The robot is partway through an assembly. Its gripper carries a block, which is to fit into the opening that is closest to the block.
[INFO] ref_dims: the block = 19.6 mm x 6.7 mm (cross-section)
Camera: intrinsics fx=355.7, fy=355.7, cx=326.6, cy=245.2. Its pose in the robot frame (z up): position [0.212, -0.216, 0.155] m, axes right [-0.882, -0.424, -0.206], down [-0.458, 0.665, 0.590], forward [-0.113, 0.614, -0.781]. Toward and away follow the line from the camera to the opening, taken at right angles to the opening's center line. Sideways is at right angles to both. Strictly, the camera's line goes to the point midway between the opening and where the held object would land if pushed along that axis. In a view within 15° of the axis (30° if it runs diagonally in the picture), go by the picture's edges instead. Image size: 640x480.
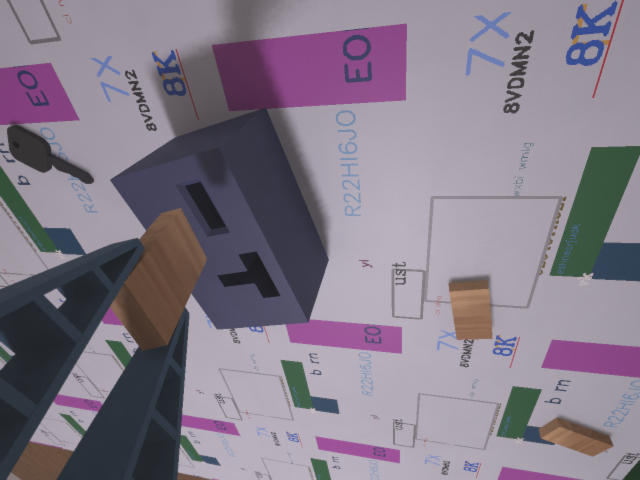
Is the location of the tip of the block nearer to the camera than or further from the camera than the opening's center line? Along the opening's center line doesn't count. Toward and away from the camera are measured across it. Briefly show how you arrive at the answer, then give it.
Tip at x=185, y=236, opening at x=203, y=209
Gap along the axis ≈ 24.0 mm
Pushed straight in, it lands at x=217, y=200
Its miss has a component of 15.8 px nearer to the camera
Scale that way ≈ 1.93 px/mm
Offset = 15.8 / 1.93 = 8.2 mm
Answer: Nearer
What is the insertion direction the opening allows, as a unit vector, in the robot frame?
[0.00, 0.00, -1.00]
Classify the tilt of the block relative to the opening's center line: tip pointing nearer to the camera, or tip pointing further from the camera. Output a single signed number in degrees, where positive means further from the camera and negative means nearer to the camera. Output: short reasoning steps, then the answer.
If it were straight, the block would be seen about 49° from end-on
It's seen about 34° from end-on
Its tail end leans 49 - 34 = 15° nearer to the camera, so its tip points further from the camera
Answer: 15
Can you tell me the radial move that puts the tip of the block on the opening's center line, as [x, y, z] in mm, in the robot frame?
[4.3, 7.2, 0.0]
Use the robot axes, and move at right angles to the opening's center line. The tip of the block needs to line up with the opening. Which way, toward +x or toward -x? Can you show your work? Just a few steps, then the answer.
Move to the right ≈ -1.8 mm, along [-0.95, 0.32, 0.00]
Move further from the camera ≈ 8.2 mm, along [0.32, 0.95, 0.00]
x: -1.8 × -0.95 + 8.2 × 0.32 = 4.3 mm
Answer: +x
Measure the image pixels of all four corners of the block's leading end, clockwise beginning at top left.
x=161, y=213, x=181, y=207, x=207, y=258, x=189, y=263
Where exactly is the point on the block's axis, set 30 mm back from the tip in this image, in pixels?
x=149, y=293
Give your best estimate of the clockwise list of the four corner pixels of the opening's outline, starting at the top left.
x=182, y=188, x=197, y=184, x=223, y=229, x=208, y=232
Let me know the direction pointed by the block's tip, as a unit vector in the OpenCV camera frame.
[-0.04, -0.50, 0.86]
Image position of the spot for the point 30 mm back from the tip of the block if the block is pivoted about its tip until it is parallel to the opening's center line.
x=125, y=302
